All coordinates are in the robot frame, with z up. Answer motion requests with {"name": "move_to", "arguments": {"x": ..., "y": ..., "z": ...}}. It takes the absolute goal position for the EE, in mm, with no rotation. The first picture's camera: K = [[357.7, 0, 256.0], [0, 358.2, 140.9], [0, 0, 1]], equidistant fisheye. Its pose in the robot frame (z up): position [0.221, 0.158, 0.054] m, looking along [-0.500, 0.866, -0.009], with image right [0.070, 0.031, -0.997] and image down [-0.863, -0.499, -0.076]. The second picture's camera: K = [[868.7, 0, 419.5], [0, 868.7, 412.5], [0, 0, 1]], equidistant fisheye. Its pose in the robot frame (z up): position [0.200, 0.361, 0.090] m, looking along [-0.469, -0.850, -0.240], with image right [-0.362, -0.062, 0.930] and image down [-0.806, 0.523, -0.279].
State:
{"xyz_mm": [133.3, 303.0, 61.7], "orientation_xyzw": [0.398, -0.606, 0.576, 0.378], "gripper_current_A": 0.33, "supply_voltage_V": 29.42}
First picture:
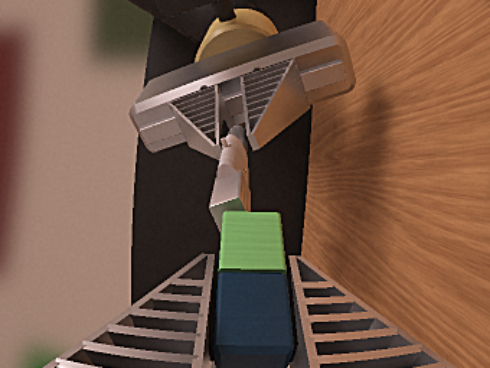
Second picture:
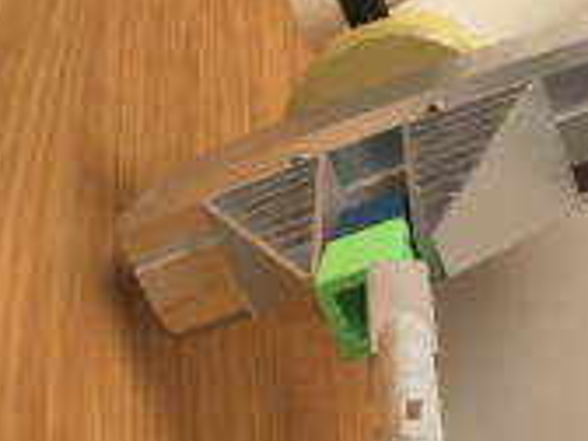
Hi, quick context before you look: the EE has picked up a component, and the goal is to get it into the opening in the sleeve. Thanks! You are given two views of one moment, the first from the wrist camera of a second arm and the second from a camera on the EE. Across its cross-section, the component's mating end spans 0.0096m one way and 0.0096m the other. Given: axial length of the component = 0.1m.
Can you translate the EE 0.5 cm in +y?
{"name": "move_to", "arguments": {"x": 133.3, "y": 308.0, "z": 61.7}}
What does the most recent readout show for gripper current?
0.33 A
